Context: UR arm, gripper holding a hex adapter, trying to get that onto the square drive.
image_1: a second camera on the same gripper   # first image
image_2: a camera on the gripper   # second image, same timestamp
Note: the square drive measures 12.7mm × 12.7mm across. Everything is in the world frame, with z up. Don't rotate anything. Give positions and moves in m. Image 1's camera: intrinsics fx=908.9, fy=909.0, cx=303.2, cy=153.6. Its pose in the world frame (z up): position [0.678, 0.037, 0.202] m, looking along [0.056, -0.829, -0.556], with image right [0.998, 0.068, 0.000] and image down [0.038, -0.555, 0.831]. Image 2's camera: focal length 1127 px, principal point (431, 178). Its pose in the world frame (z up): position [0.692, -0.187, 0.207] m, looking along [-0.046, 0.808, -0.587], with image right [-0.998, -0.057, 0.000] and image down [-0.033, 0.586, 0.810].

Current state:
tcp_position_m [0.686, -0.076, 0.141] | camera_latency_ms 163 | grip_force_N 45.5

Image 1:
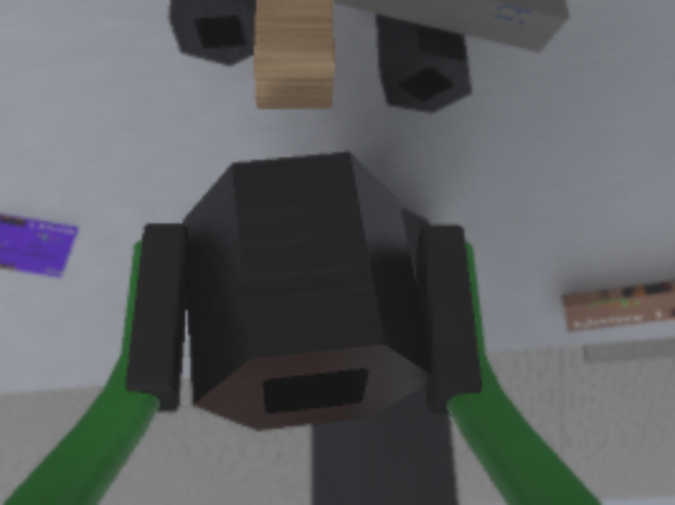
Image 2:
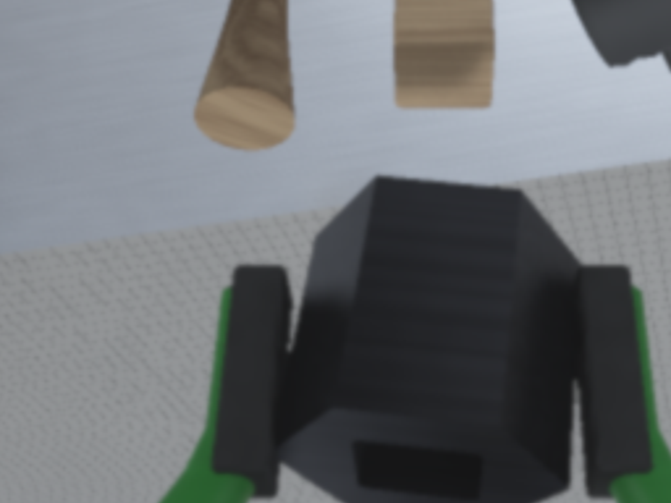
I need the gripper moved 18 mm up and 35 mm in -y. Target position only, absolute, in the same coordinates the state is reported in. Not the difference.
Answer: [0.686, -0.111, 0.159]

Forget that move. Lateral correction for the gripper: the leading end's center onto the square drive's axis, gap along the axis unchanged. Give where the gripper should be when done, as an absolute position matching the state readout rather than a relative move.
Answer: [0.686, -0.078, 0.141]

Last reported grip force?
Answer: 45.5 N
